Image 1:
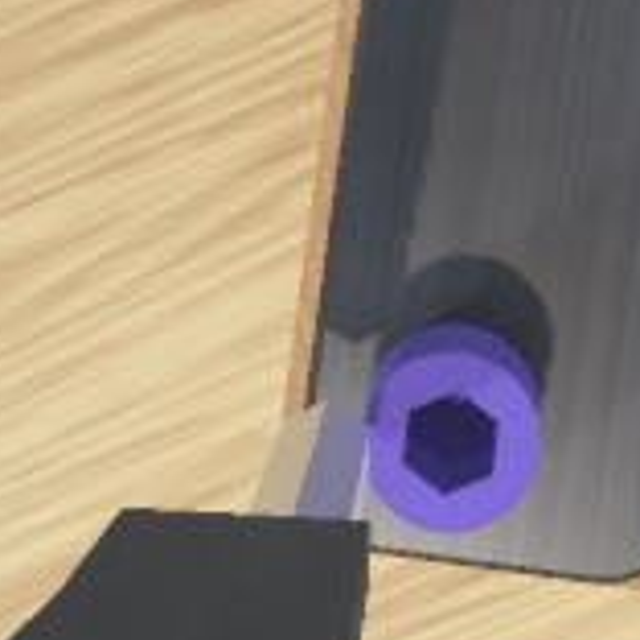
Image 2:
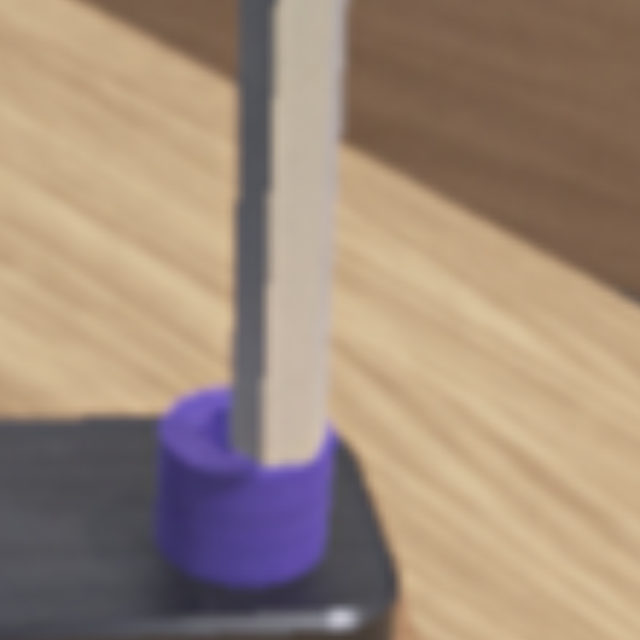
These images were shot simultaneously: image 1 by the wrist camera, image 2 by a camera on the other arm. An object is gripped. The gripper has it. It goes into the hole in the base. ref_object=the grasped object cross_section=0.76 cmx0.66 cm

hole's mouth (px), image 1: (450, 443)
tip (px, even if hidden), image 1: (325, 448)
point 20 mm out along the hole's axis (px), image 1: (445, 521)
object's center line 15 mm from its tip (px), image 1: (311, 498)
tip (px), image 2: (276, 445)
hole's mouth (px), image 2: (246, 430)
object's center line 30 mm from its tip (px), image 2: (289, 81)
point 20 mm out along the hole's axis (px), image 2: (264, 203)
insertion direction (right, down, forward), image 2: [-0.05, 0.82, 0.56]
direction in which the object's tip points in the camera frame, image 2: [-0.01, 0.82, 0.57]
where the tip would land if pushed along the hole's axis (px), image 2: (273, 493)
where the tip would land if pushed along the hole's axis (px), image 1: (329, 433)
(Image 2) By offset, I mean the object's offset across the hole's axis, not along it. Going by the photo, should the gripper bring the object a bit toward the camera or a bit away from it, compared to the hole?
A bit away from the camera, 9 mm.
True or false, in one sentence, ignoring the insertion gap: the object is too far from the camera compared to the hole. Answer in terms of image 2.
False, it is not too far from the camera.
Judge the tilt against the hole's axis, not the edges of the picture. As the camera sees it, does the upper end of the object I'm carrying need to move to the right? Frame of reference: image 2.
Yes
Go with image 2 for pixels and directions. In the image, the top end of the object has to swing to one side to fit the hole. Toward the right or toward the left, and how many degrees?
Toward the right, 2°
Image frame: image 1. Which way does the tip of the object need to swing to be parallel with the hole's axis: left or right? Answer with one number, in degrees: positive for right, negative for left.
0
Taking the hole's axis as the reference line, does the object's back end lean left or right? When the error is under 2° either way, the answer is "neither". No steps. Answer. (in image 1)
neither
